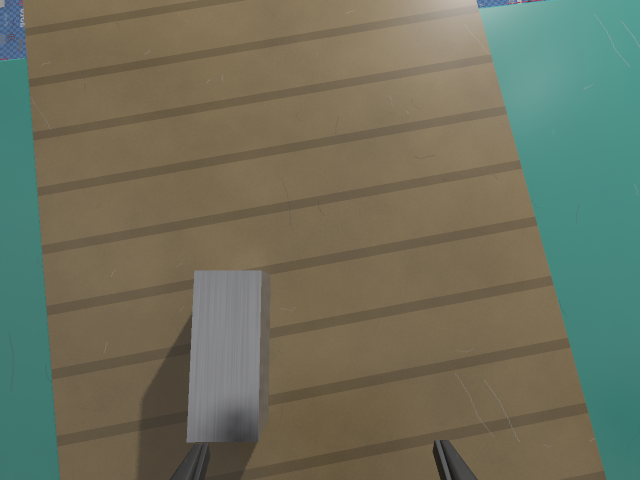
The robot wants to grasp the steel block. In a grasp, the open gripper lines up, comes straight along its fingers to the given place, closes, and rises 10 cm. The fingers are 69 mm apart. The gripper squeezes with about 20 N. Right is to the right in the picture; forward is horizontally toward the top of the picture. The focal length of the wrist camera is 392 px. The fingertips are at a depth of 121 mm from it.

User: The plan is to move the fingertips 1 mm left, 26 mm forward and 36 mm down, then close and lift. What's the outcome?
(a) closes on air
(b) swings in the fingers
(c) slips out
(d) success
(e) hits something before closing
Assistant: e

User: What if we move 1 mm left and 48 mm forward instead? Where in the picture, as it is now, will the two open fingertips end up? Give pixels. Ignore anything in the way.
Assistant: [213, 291] and [424, 288]
